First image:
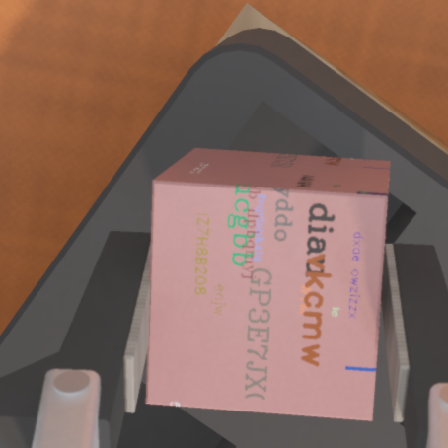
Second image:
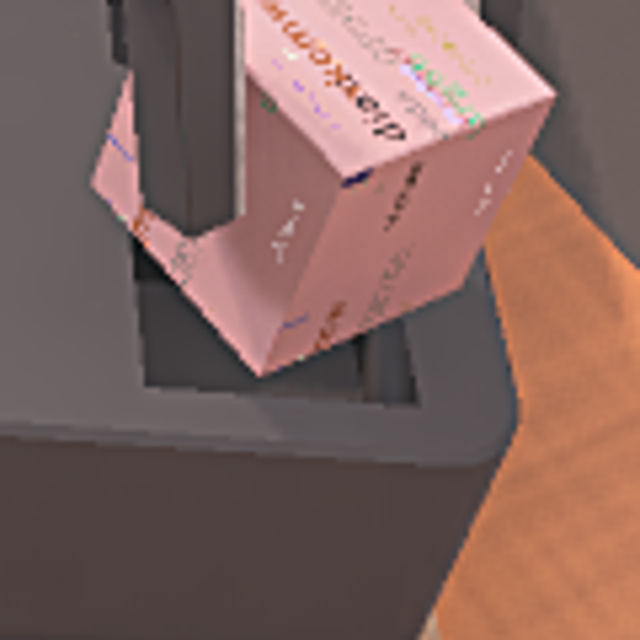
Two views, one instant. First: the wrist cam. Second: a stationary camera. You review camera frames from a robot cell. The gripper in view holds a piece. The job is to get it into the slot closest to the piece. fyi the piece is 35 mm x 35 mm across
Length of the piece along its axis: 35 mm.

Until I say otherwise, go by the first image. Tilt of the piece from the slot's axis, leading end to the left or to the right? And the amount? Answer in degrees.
right, 3 degrees
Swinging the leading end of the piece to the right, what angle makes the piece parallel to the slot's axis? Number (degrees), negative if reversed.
-3
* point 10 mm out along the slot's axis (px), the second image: (286, 238)
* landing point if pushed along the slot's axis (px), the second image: (258, 290)
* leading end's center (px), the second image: (276, 238)
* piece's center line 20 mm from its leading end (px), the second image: (322, 127)
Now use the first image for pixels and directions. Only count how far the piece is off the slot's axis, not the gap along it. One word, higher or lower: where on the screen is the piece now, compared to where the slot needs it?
lower
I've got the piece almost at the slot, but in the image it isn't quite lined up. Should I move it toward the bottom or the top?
top
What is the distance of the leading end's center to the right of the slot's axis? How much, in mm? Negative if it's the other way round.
1.2
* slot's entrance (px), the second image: (268, 290)
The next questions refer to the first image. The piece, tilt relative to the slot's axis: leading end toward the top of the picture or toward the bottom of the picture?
down
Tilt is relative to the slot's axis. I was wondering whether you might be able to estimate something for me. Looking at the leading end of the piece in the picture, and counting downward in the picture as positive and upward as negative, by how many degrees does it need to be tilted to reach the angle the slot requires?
-2°
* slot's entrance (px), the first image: (284, 232)
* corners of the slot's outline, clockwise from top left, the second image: (124, 180), (380, 202), (420, 407), (144, 387)
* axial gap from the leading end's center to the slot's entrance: 10.0 mm
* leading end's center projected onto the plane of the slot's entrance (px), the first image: (290, 235)
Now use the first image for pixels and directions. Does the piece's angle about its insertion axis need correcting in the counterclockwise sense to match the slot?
No.
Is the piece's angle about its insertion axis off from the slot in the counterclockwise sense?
Yes.
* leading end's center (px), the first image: (287, 249)
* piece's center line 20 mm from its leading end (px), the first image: (275, 277)
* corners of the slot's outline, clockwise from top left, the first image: (262, 100), (417, 212), (305, 358), (152, 251)
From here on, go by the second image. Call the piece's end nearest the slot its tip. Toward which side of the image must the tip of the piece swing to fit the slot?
Right
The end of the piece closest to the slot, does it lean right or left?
It leans left.
